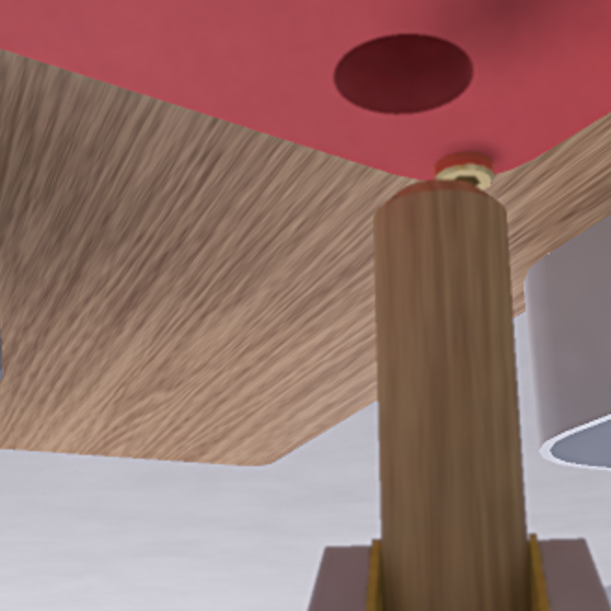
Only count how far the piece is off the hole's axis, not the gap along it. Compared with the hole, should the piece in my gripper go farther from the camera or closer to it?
It should go closer to the camera.
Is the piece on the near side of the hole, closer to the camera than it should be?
No
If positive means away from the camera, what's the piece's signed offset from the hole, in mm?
+1.9 mm
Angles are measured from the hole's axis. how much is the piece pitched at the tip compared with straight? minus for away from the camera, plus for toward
+3°
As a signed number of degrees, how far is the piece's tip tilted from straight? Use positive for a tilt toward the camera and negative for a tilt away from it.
+3°
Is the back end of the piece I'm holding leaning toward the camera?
No.
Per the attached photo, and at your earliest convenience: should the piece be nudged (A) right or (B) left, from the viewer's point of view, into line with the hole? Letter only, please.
B
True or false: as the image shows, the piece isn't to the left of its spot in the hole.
True
